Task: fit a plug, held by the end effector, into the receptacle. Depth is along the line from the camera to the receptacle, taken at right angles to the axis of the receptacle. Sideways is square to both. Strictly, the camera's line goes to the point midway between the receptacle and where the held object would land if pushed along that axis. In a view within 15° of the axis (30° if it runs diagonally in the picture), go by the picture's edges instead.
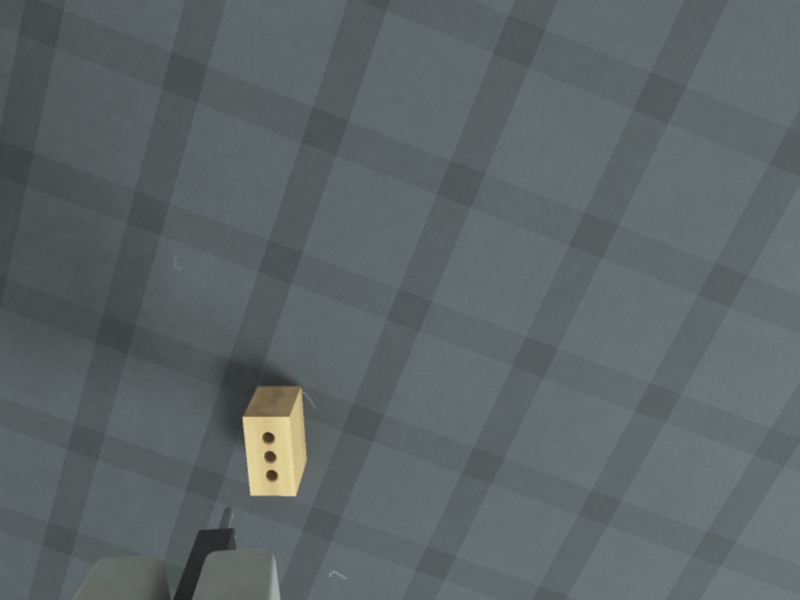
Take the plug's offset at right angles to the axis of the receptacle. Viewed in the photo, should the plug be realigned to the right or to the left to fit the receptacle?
Right

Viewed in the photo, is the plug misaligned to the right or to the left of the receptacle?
Left

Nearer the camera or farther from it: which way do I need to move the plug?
Nearer the camera.

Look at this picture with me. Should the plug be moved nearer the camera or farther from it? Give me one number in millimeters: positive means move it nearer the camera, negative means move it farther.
+2 mm

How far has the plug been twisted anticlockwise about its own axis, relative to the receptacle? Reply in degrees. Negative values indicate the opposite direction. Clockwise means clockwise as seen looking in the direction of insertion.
2

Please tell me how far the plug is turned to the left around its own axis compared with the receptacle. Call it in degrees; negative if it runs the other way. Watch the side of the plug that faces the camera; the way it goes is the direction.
2

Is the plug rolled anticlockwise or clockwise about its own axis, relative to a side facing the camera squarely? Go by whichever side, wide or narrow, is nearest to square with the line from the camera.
Anticlockwise

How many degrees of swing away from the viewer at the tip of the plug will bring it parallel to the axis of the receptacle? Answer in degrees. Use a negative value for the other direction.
-2

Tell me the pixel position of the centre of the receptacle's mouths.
[269, 457]

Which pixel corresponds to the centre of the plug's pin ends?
[232, 532]

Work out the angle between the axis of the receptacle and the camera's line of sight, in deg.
33 degrees

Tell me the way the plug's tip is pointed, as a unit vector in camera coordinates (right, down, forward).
[-0.02, -0.32, 0.95]

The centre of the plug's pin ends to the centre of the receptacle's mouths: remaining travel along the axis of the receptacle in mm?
18 mm

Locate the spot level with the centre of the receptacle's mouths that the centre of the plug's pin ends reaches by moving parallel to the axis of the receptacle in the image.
[259, 464]
